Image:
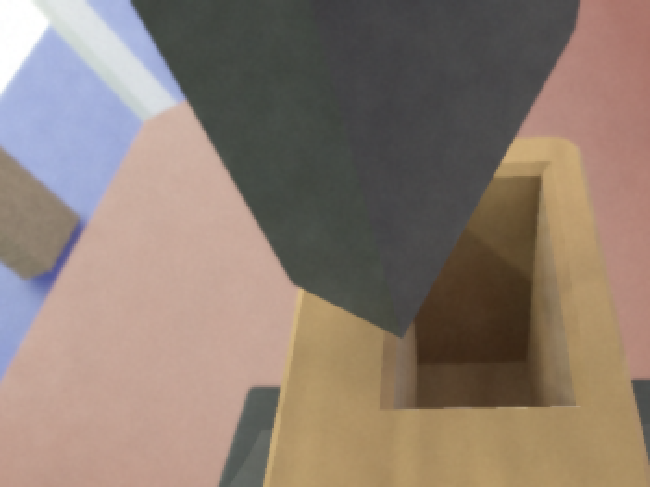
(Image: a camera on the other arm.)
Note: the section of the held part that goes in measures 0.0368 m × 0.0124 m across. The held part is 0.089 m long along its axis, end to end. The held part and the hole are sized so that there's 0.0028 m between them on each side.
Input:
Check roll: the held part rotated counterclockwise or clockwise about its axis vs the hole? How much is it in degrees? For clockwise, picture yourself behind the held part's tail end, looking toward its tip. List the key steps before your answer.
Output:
Across its tip, its midline runs from (382, 132) to (491, 181)
Matched to the hole, that would run from (374, 160) to (498, 153)
So it's rolled about 29° clockwise
Answer: clockwise, 29°
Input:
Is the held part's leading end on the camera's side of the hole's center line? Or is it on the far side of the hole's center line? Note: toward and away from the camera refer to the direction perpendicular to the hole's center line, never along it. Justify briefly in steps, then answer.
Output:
Tip at (435, 156), hole at (478, 266)
Gap along the axis ≈ 15.1 mm
Pushed straight in, it lands at (439, 278)
Its miss has a component of 10.4 px towards the camera
Scale that way ≈ 5.36 px/mm
Offset = 10.4 / 5.36 = 1.9 mm
Answer: camera's side
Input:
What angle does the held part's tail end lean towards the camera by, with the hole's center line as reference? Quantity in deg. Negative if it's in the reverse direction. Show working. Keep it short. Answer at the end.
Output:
If it were straight, the held part would be seen about 60° from end-on
It's seen about 30° from end-on
Its tail end leans 60 - 30 = 30° towards the camera, so its tip points away from the camera
Answer: 30
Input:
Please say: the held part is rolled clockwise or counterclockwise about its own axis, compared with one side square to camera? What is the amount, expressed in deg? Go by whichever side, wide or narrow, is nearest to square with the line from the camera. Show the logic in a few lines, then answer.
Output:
Across its tip, its midline runs from (382, 132) to (491, 181)
Square to the camera, that would run from (374, 163) to (497, 150)
So it's rolled about 33° clockwise
Answer: clockwise, 33°
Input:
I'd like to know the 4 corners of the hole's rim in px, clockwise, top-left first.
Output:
(405, 171), (542, 166), (577, 397), (392, 400)
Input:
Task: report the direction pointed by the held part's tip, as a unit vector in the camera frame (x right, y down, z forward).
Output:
[0.09, 0.19, 0.98]
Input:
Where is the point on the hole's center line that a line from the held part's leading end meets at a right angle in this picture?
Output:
(479, 145)
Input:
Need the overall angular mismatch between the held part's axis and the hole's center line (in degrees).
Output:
30°
